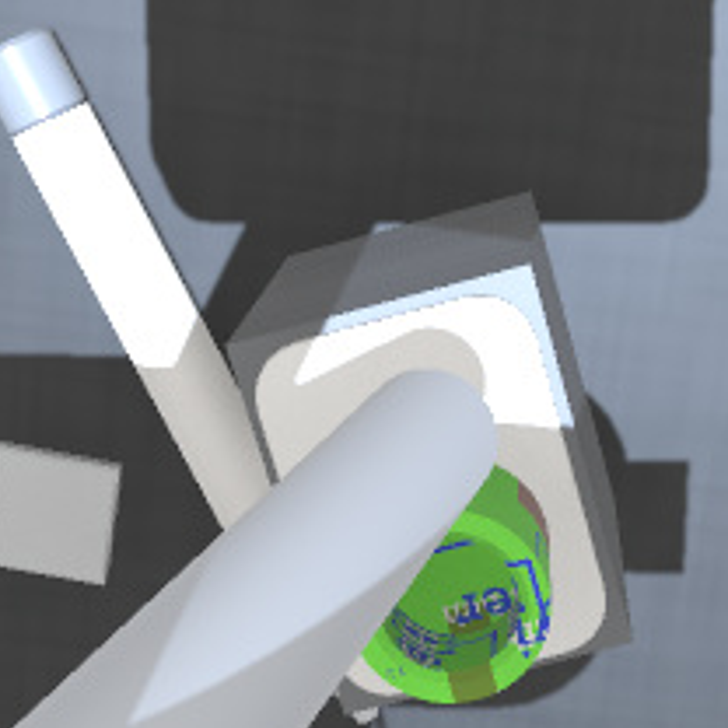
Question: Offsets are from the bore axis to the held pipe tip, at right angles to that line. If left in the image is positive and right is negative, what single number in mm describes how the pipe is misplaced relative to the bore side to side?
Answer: +5 mm
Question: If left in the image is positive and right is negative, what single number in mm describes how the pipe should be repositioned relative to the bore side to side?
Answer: -5 mm
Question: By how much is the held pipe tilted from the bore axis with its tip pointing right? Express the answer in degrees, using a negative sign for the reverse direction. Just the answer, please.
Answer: 9.4
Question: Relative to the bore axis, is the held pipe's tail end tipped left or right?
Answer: left
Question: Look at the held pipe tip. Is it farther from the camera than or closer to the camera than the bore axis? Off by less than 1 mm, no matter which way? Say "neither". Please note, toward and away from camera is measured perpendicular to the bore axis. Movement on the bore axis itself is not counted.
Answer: closer
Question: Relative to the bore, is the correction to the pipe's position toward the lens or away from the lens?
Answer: Away from the lens
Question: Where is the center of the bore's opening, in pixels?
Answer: [449, 608]
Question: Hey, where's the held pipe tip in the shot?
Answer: [429, 437]
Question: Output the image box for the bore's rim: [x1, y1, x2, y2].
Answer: [378, 541, 519, 674]
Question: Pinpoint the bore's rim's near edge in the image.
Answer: [459, 541]
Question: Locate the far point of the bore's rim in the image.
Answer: [438, 673]
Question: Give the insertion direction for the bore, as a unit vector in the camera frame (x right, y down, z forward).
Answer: [-0.02, -0.31, 0.95]
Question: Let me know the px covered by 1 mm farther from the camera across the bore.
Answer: 7.7
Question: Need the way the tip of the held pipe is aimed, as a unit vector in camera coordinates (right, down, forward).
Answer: [0.15, -0.31, 0.94]
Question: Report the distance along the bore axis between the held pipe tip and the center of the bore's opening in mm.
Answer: 26 mm
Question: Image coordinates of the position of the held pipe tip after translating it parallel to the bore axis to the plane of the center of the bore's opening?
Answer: [440, 382]
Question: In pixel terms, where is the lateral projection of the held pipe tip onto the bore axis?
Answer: [439, 685]
